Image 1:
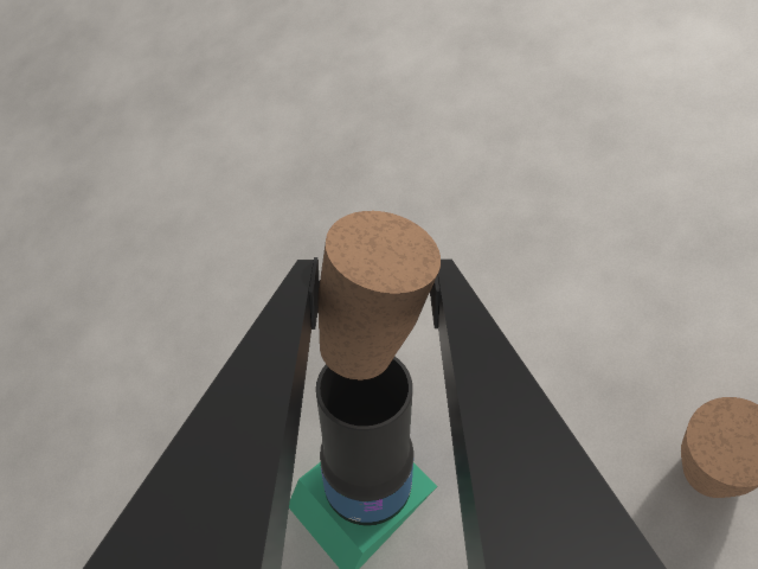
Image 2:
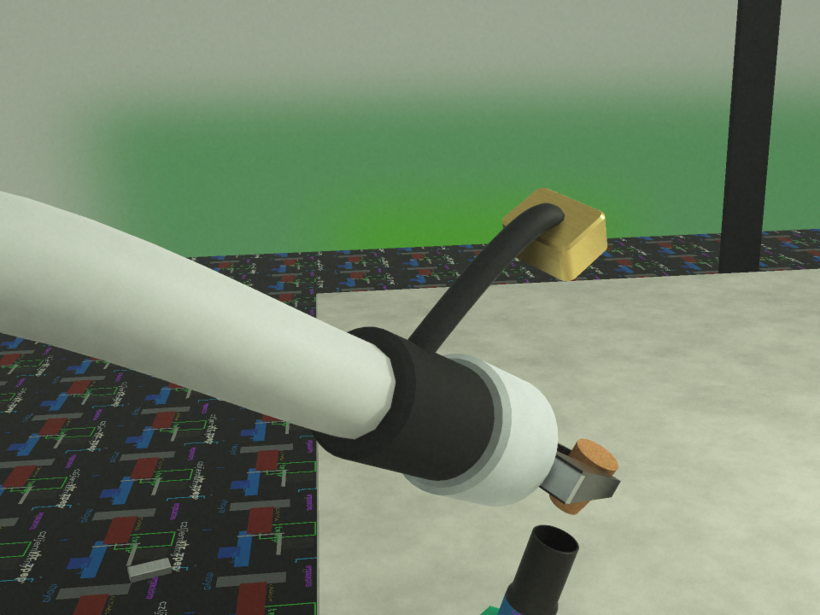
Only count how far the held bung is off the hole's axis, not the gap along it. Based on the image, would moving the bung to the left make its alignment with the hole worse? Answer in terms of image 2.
Yes
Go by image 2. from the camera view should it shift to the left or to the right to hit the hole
to the right
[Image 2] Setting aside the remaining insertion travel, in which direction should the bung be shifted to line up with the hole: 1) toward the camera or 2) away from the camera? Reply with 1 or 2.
2
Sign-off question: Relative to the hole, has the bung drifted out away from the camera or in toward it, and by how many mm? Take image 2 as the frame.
In toward the camera, 2.8 mm
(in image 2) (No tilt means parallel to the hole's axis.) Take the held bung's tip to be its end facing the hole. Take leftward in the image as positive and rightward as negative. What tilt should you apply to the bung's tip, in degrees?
-12.3°
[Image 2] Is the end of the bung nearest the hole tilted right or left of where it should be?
left
